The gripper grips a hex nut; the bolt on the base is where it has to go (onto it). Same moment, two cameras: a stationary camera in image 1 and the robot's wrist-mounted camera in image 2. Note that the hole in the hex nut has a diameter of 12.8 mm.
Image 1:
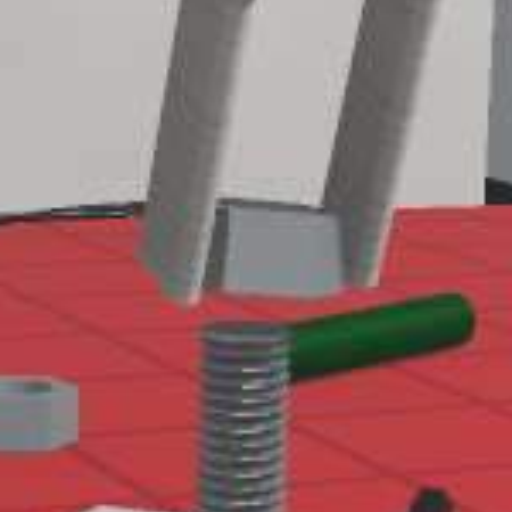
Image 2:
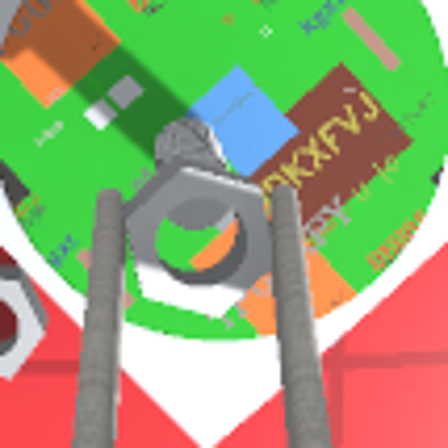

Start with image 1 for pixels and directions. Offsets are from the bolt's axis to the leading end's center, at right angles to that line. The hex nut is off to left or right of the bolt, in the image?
Right
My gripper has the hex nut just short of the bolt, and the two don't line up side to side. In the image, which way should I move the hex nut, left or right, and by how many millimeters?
Left, 1 mm
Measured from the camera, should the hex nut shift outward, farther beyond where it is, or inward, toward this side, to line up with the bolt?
Outward
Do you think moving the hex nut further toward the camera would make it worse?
Yes
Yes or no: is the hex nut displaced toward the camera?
Yes
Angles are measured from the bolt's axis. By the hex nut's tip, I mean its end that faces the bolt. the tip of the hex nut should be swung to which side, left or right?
right
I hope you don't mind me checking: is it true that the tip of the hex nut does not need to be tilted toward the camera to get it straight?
Yes
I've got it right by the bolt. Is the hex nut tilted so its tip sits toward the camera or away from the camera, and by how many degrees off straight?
Tip toward the camera, 3.5°
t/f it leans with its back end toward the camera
false
